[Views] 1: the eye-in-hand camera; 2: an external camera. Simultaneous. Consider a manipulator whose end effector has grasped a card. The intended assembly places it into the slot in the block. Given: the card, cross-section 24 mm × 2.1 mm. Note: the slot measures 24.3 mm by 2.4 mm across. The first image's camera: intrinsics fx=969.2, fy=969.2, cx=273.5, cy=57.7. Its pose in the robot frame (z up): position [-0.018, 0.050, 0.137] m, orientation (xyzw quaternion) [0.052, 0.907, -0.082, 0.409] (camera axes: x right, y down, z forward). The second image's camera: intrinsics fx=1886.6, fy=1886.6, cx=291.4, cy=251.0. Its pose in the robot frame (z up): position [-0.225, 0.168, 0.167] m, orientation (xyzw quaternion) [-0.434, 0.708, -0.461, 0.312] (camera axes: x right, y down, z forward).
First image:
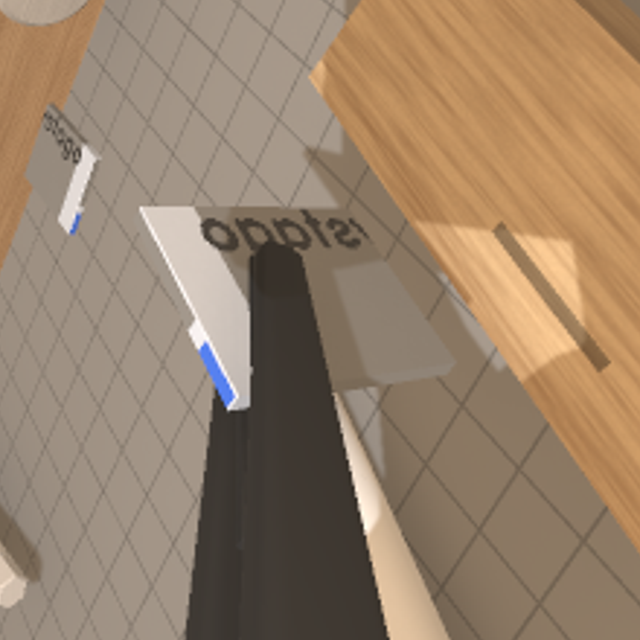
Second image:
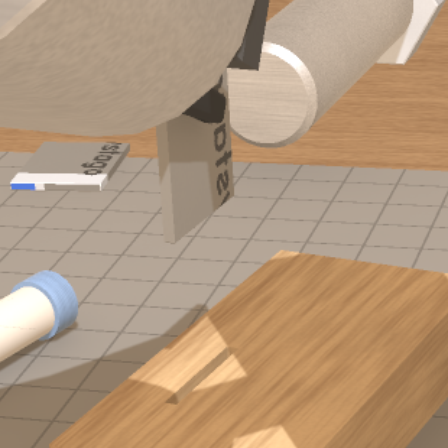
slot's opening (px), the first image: (547,293)
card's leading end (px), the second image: (200,218)
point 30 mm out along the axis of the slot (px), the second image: (192,219)
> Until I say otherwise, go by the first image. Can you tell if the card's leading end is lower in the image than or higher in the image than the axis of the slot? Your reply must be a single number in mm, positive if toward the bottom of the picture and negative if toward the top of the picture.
-2.4
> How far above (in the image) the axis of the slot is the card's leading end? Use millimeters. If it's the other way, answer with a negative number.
2.4
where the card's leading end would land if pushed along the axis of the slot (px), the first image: (534,276)
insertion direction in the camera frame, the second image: [0.04, 0.92, 0.38]
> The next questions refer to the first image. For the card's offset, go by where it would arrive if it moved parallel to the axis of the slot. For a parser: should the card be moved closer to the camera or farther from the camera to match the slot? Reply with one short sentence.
It should be moved closer to the camera.
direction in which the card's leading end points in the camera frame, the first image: [0.75, 0.11, 0.65]
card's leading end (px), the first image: (395,286)
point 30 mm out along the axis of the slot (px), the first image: (403,306)
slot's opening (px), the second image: (202,374)
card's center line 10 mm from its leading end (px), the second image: (196,165)
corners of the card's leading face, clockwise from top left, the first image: (349,207), (457,362), (447,374), (341,219)
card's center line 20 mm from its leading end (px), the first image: (270,294)
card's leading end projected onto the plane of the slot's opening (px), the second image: (209,367)
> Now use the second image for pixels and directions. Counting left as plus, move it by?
1.4 mm
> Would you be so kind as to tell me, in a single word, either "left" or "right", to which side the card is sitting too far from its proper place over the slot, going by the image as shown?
right
